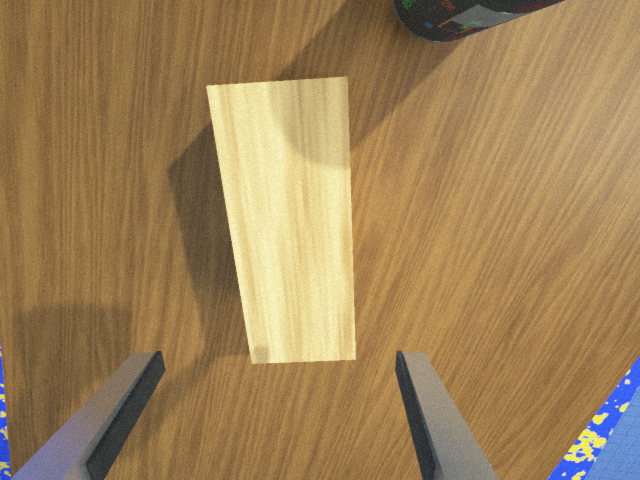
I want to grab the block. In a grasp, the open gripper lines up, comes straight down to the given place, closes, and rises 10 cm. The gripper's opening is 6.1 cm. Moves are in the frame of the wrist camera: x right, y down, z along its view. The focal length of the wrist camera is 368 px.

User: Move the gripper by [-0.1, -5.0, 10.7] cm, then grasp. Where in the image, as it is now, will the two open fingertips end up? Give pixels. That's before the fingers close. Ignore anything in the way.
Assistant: [244, 206] and [354, 205]

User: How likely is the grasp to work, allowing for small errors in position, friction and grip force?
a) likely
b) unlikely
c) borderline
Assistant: a

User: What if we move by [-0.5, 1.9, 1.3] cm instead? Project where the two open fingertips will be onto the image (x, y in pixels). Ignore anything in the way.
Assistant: [166, 408] and [370, 408]
